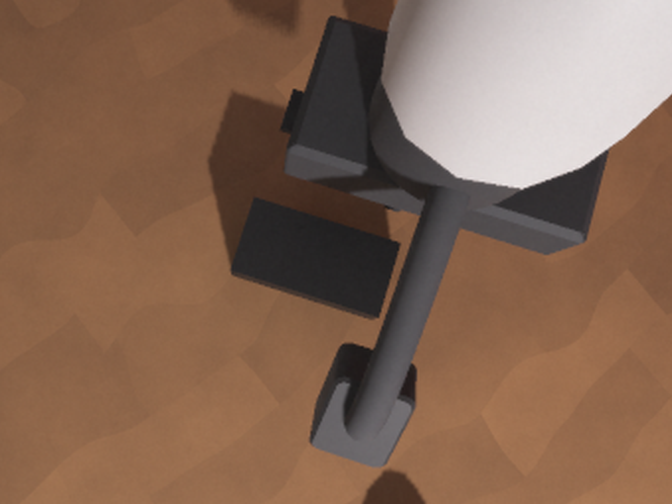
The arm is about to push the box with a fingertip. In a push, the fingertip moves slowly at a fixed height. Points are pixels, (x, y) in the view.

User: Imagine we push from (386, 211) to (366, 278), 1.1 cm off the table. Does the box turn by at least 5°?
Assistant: Yes
